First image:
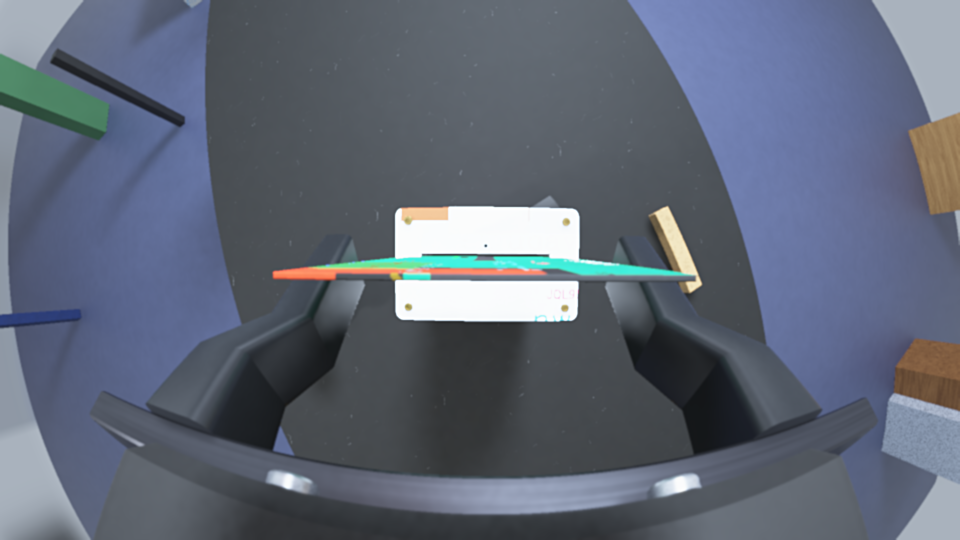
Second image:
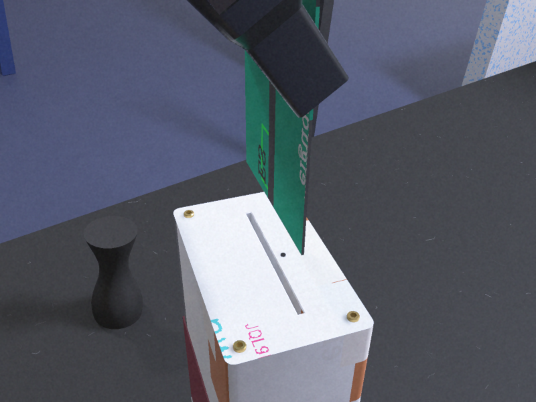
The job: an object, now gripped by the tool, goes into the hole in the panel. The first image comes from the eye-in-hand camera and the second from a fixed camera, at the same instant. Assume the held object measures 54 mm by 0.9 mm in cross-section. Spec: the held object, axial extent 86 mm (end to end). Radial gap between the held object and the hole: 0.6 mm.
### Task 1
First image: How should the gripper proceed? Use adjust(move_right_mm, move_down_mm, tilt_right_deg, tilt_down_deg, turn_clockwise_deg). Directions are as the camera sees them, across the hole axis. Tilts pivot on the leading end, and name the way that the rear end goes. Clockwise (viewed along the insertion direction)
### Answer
adjust(0.0, -0.3, 0, 0, 0)
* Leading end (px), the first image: (485, 258)
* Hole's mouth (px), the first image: (485, 255)
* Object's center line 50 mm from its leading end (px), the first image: (485, 264)
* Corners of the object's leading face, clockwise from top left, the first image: (414, 256), (556, 257), (556, 259), (414, 258)
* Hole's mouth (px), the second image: (271, 257)
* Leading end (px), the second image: (272, 203)
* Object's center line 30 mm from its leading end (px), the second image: (273, 122)
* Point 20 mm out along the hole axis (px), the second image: (272, 212)
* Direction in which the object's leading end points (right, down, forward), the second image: [-0.01, 0.81, 0.59]
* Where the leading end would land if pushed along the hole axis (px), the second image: (271, 257)
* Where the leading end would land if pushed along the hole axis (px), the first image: (485, 256)
